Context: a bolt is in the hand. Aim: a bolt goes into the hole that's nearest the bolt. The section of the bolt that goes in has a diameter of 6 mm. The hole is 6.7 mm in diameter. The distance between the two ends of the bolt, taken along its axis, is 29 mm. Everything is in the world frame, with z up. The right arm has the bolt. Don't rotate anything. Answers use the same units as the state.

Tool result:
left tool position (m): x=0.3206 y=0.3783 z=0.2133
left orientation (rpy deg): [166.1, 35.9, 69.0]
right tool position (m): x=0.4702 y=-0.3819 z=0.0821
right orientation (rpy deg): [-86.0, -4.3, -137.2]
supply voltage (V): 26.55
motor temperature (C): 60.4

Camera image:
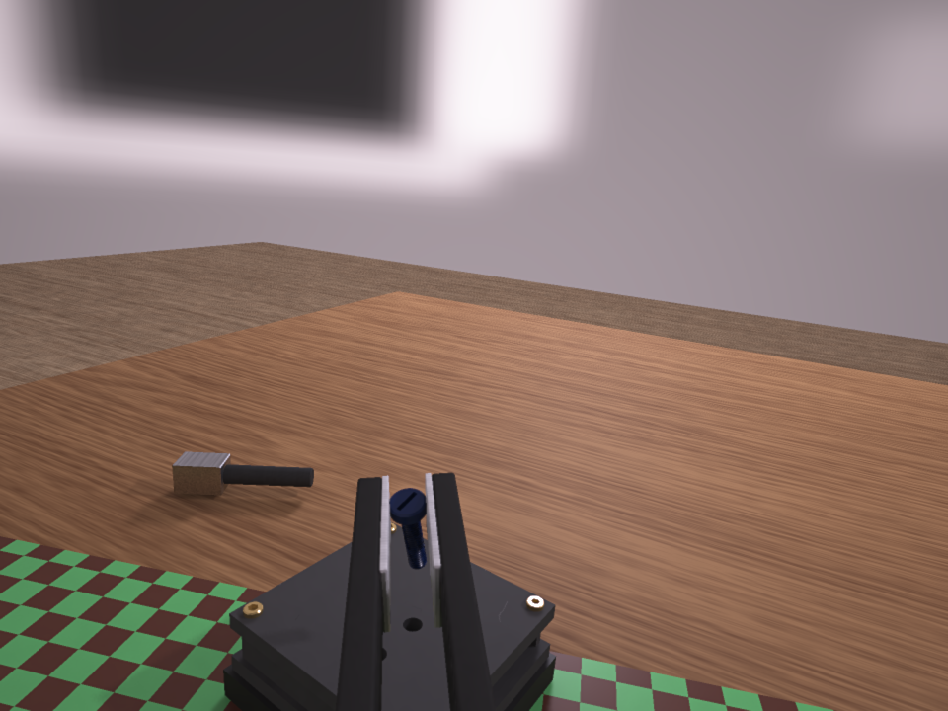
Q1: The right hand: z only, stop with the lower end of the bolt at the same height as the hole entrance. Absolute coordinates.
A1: x=0.4702 y=-0.3819 z=0.0544
